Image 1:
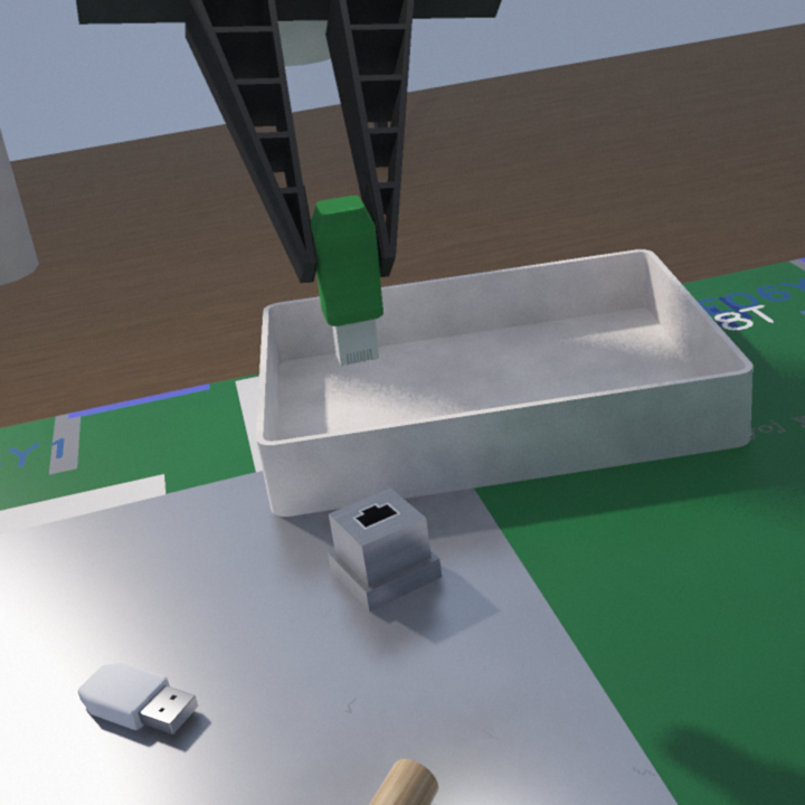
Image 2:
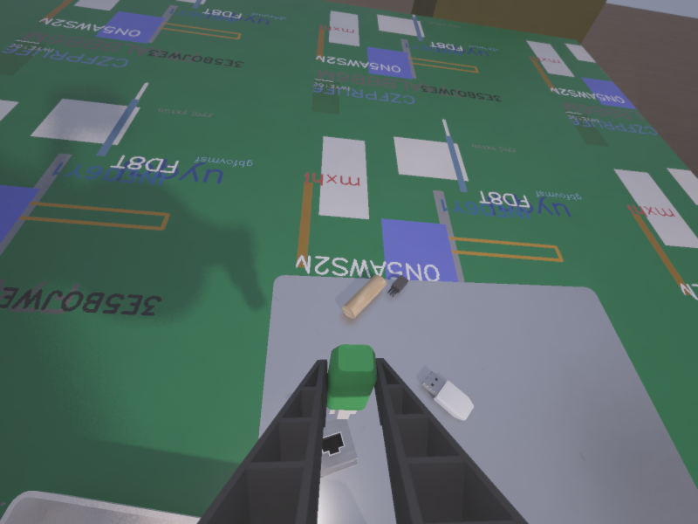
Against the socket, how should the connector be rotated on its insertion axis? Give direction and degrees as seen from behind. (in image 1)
Anticlockwise 16°
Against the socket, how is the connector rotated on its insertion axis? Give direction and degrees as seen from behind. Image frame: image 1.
Clockwise 16°
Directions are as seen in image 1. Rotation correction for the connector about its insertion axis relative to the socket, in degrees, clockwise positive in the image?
-16
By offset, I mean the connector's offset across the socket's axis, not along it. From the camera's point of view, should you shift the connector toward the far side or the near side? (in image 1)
The far side
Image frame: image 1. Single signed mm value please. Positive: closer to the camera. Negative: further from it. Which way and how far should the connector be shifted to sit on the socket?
-5
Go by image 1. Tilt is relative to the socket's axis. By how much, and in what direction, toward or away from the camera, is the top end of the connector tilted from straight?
5° toward the camera
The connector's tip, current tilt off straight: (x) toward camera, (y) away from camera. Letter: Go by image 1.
y
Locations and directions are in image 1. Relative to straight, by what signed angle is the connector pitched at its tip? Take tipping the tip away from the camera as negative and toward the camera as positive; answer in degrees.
-5°
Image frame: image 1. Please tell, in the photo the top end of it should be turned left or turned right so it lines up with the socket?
left
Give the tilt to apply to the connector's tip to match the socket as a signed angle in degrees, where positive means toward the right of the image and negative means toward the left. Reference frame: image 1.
+2°
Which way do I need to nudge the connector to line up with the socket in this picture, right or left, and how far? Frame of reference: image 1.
Left, 2 mm
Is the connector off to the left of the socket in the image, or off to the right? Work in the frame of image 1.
It's off to the right.
